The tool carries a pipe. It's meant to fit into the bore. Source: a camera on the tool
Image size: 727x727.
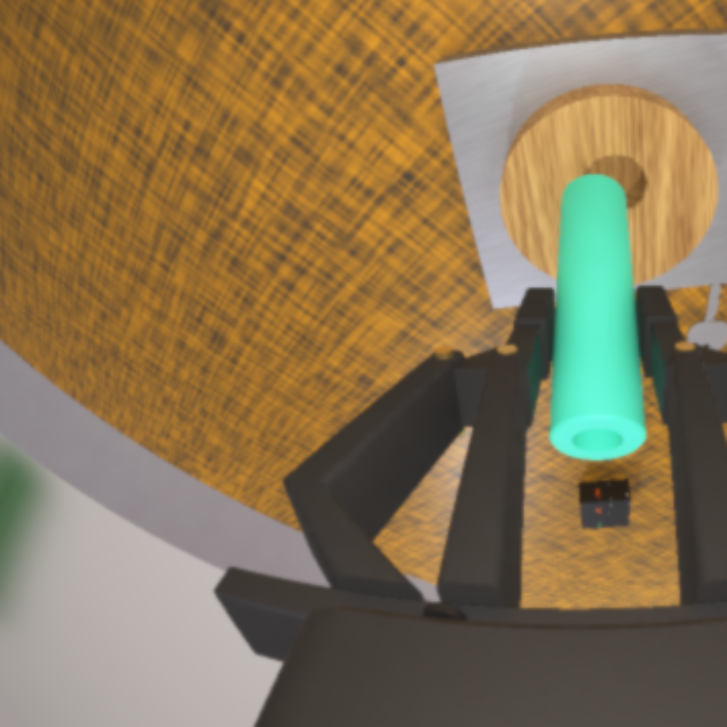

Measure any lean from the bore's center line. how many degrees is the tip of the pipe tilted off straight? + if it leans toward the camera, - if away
+8°
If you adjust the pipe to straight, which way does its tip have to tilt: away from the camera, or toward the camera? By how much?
Away from the camera, 8 degrees
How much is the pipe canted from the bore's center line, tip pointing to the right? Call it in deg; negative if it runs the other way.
5
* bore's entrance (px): (615, 185)
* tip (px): (593, 200)
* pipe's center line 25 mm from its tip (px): (594, 239)
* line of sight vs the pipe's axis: 37 deg
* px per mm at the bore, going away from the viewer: 2.0
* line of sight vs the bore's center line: 27 deg
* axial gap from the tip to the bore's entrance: 7.5 mm
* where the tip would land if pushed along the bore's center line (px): (592, 192)
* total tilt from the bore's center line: 9 deg
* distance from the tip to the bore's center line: 10.2 mm
